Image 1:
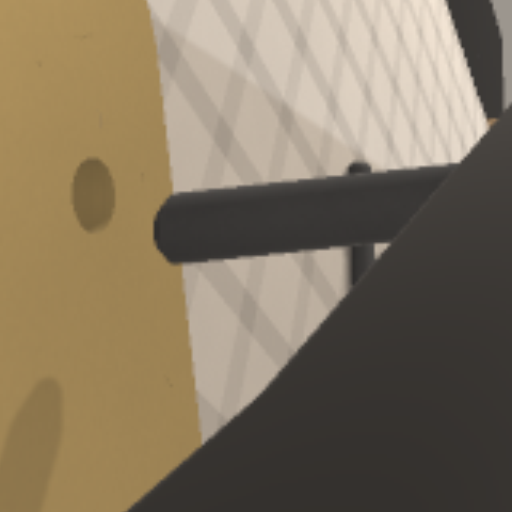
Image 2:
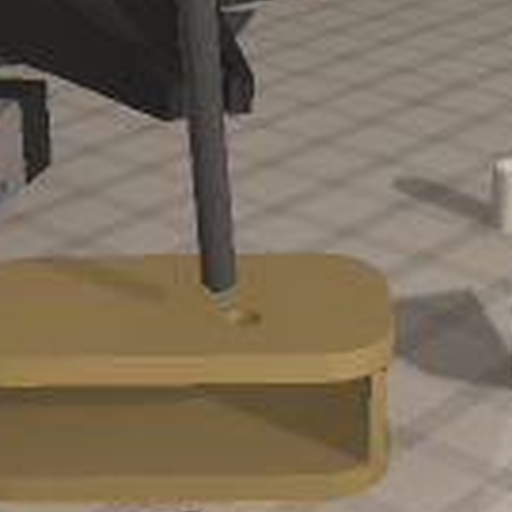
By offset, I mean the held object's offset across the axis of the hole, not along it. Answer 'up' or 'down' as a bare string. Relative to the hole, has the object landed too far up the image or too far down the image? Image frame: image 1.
down
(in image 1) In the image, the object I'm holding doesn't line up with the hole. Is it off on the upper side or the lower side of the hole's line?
lower
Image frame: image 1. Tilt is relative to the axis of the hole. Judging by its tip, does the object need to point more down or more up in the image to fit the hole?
down
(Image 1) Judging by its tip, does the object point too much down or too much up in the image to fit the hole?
up
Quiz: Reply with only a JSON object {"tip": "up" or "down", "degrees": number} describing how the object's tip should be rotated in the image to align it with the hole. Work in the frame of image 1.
{"tip": "down", "degrees": 2.7}
